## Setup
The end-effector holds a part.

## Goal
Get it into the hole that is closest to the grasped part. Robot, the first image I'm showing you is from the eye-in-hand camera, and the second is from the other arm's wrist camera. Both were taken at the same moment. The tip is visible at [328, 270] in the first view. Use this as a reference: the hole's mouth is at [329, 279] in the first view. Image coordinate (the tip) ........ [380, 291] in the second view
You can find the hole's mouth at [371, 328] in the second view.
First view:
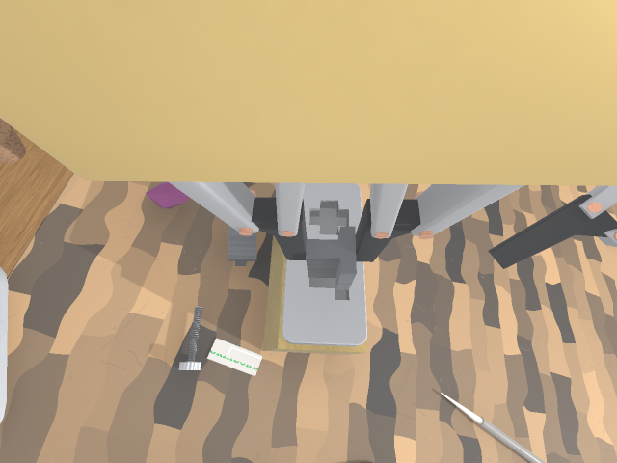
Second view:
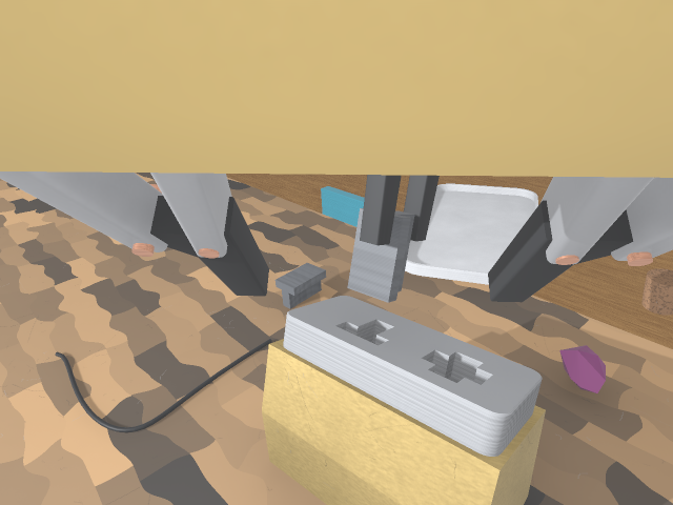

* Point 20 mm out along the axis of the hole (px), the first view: [332, 270]
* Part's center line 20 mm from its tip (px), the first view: [329, 259]
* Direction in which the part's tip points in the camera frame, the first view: [0.04, 0.39, 0.92]
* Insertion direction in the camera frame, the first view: [0.00, 0.41, 0.91]
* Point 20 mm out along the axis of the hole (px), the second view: [377, 288]
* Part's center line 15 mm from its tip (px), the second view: [386, 260]
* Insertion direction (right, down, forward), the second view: [-0.14, 0.96, 0.24]
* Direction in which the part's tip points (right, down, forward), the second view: [-0.14, 0.97, 0.20]
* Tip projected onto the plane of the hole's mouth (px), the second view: [374, 328]
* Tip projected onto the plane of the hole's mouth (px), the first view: [325, 278]
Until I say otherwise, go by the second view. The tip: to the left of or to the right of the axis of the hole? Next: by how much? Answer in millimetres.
2 mm right
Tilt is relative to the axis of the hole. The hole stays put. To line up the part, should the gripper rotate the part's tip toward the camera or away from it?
Rotate the tip 3° away from the camera.
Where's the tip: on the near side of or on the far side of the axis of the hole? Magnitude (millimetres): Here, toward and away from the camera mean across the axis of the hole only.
1 mm to the far side
